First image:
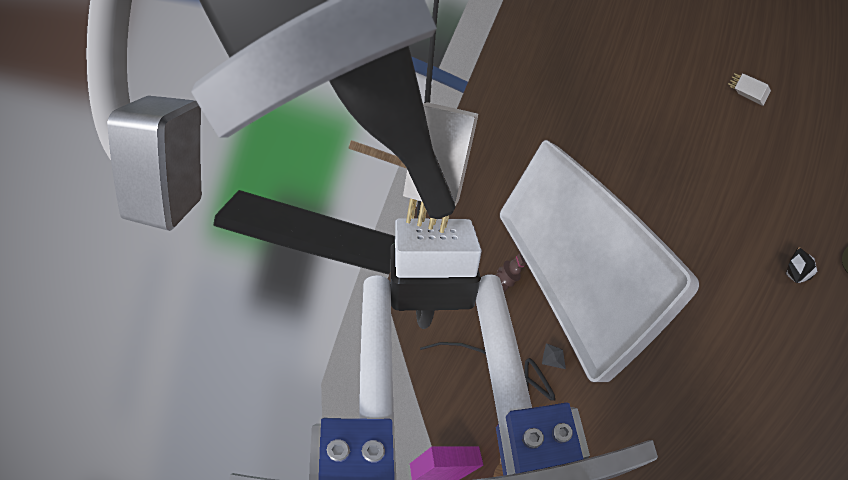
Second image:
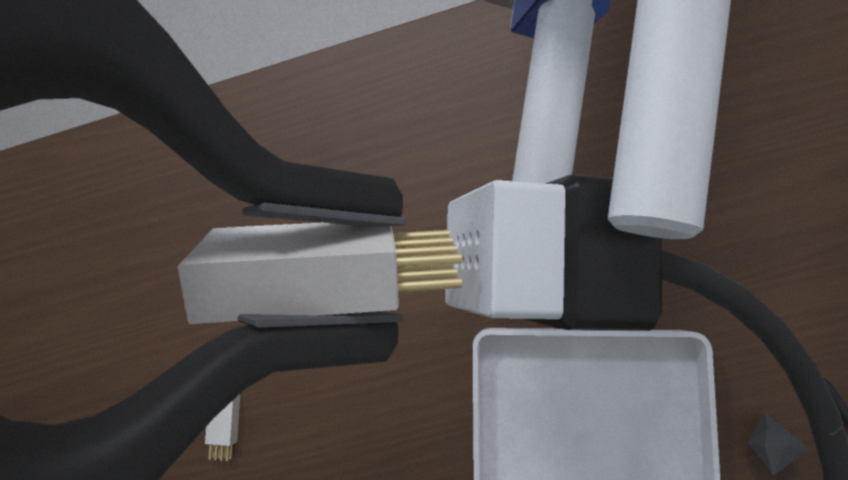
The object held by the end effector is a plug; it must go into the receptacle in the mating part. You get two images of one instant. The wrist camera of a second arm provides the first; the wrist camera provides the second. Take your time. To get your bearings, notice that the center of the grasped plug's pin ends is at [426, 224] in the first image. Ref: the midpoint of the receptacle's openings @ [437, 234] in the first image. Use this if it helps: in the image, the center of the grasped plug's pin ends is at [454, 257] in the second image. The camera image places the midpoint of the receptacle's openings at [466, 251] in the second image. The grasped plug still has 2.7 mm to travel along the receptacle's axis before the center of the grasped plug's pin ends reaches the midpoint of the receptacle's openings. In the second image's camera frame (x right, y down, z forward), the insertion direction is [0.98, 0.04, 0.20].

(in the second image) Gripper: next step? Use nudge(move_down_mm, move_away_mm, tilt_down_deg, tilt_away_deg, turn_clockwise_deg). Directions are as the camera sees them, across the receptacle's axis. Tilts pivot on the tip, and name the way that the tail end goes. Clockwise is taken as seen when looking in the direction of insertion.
nudge(-1.0, 3.4, -6, -6, -21)

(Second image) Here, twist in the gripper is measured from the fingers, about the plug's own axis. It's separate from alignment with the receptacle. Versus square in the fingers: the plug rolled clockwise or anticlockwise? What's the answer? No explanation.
clockwise

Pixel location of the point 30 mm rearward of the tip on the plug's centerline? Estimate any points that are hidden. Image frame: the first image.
[445, 127]

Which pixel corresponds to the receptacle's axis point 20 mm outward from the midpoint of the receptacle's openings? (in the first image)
[443, 174]

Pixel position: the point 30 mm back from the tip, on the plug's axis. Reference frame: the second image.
[239, 270]

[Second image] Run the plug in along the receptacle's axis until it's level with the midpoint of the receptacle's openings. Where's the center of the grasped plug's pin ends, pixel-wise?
[472, 257]

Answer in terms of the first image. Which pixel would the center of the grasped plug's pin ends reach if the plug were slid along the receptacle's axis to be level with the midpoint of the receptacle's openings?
[425, 231]

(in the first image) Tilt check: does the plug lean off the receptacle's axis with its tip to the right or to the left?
left

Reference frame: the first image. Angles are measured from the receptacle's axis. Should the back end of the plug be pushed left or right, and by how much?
Left, 6°
